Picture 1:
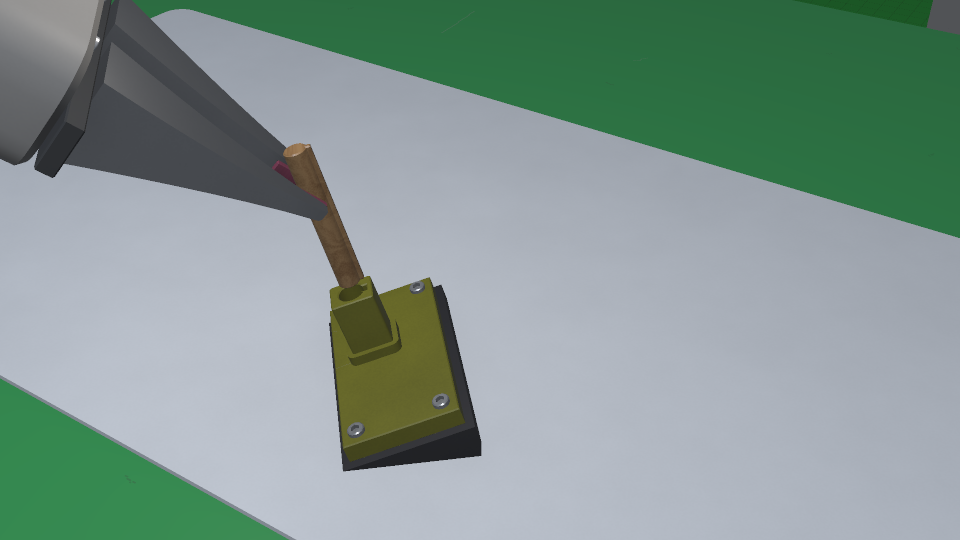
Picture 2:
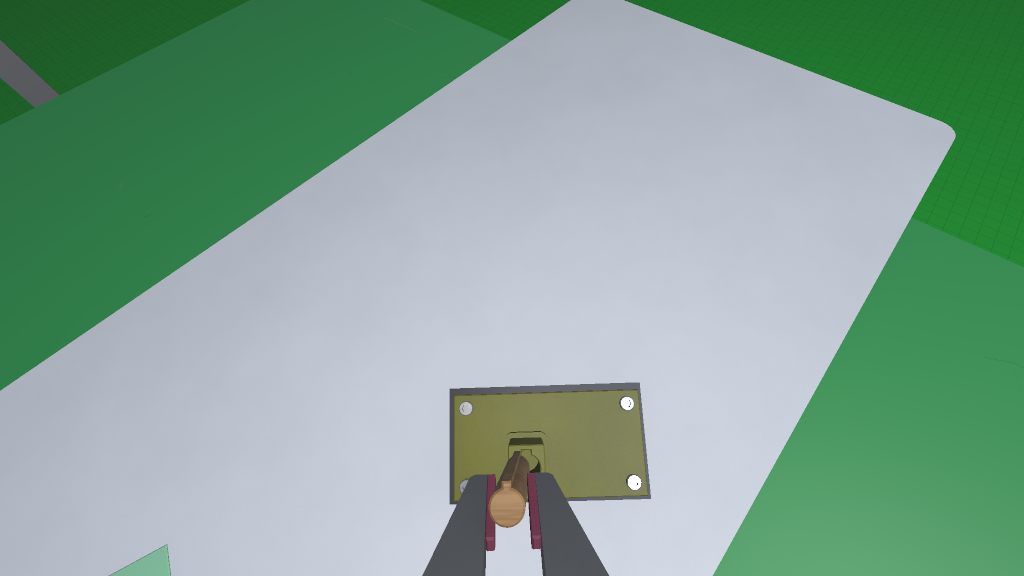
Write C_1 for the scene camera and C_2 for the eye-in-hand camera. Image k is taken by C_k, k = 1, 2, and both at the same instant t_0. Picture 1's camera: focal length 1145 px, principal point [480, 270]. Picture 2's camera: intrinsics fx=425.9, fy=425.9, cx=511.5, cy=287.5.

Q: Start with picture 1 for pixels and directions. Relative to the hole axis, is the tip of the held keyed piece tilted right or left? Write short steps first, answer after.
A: Tip at [350, 281]
50 mm back along its center line: [300, 165]
If it were straight, that would be at [297, 168]
The difference has a component of 4.2 px right
At about 3.02 px/mm, that's 4.2 / 3.02 = 1.4 mm
Its rear end leans asin(1.4 / 50) = 2° that way, so its tip points left
Answer: Left
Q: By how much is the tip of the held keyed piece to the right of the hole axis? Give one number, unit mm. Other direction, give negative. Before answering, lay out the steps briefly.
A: Tip at [350, 281], hole at [350, 291]
Gap along the axis ≈ 2.1 mm
Pushed straight in, it lands at [352, 286]
Its miss has a component of 3.7 px right
Scale that way ≈ 2.81 px/mm
Offset = 3.7 / 2.81 = 1.3 mm
Answer: 1.3
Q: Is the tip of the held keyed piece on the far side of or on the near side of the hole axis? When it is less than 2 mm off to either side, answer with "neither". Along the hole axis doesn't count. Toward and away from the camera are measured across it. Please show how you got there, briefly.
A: Tip at [350, 281], hole at [350, 291]
Gap along the axis ≈ 2.1 mm
Pushed straight in, it lands at [352, 286]
Its miss has a component of 4.6 px to the far side
Scale that way ≈ 1.57 px/mm
Offset = 4.6 / 1.57 = 2.9 mm
Answer: Far side
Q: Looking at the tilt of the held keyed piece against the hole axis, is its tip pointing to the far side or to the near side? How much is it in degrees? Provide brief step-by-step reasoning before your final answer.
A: Tip at [350, 281]
50 mm back along its center line: [300, 165]
If it were straight, that would be at [297, 168]
The difference has a component of 1.6 px to the far side
At about 1.41 px/mm, that's 1.6 / 1.41 = 1.1 mm
Its rear end leans asin(1.1 / 50) = 1° that way, so its tip points to the near side
Answer: 1° to the near side
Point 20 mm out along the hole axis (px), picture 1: [330, 248]
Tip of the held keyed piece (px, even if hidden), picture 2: [517, 467]
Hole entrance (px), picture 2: [526, 468]
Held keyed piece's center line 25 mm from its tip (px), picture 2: [514, 480]
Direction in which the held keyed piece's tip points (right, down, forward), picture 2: [0.06, 0.25, 0.97]
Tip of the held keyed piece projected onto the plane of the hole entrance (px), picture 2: [518, 466]
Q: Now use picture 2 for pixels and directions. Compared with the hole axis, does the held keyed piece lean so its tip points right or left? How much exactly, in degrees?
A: 2° right
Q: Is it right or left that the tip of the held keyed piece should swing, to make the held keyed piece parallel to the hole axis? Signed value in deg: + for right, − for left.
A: -2
